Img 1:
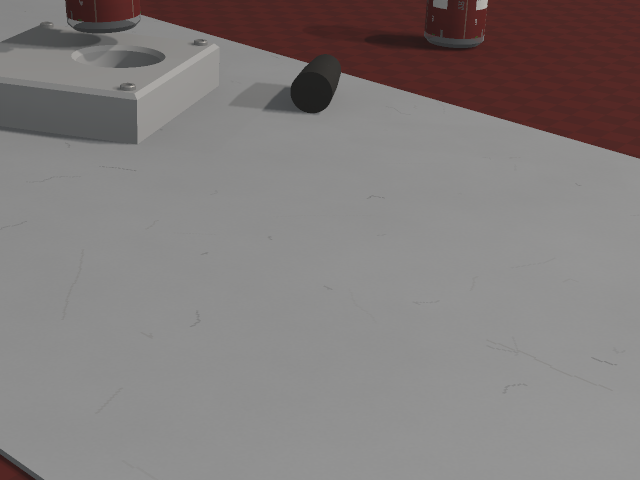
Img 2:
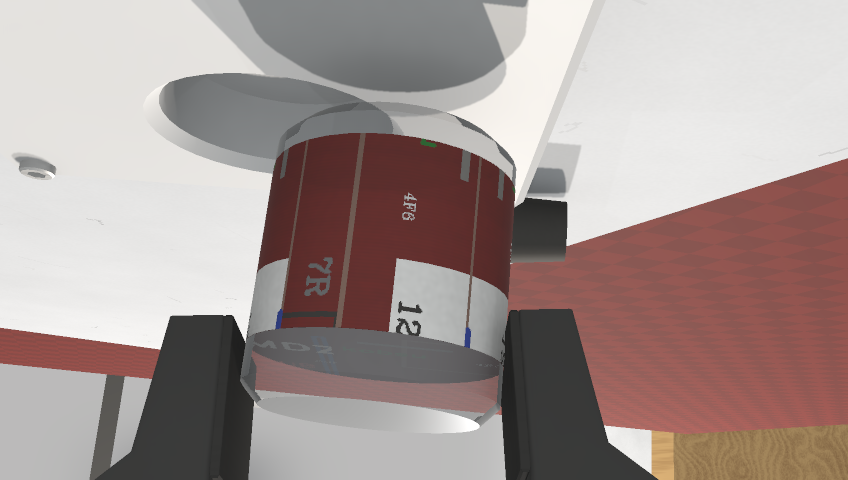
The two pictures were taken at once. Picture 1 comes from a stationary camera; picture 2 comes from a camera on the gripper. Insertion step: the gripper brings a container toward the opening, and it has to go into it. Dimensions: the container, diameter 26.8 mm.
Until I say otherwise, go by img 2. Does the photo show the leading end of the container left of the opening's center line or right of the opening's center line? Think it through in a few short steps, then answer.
Leading end at [398, 149], opening at [276, 131]
Gap along the axis ≈ 6.2 mm
Pushed straight in, it lands at [403, 99]
Its miss has a component of 122.1 px right
Scale that way ≈ 8.26 px/mm
Offset = 122.1 / 8.26 = 14.8 mm
Final answer: right
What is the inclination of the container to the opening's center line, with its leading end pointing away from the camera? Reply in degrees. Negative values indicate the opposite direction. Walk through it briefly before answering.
If it were straight, the container would be seen about 69° from end-on
It's seen about 66° from end-on
Its back end leans 69 - 66 = 3° towards the camera, so its leading end points away from the camera
Final answer: 3
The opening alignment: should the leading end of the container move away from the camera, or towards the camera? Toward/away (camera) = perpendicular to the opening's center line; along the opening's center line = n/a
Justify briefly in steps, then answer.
Img 2: leading end at [398, 149], opening at [276, 131]
Img 1: leading end at [104, 26], opening at [118, 56]
Let g be the gap along the axis, d the offset away from img 2's camera, and s the offset to the right in img 2
s ≈ 14.8 mm
In img 2 it looks 0.0 mm out along the axis: 0.93 g + 0.37 d - 0.03 s = 0.0
In img 1 it looks -5.0 mm across the axis (right is positive): 0.86 d + 0.5 s = -5.0
Solving: g = 6.2 mm, d = -14.4 mm
Final answer: away
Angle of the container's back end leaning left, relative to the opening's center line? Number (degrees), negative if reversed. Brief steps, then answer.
Leading end at [398, 149]
30 mm back along its center line: [368, 416]
If it were straight, that would be at [376, 418]
The difference has a component of 9.3 px left
At about 9.68 px/mm, that's 9.3 / 9.68 = 1.0 mm
Its back end leans asin(1.0 / 30) = 2° that way, so its leading end points right
Final answer: 2
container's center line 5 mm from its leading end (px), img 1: [103, 12]
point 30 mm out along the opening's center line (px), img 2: [247, 364]
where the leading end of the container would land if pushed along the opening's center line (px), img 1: [104, 42]
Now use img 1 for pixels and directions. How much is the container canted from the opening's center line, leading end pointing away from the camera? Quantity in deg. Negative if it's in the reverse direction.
0
